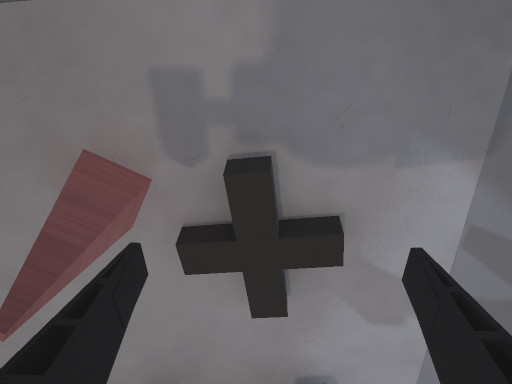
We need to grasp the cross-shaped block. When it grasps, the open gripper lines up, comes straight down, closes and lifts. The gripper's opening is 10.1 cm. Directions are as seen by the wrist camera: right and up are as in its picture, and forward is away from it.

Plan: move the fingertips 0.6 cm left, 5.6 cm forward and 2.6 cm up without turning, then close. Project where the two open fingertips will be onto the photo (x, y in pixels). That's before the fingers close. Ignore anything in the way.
[166, 193] and [349, 195]

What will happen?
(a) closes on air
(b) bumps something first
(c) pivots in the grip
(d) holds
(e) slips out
d
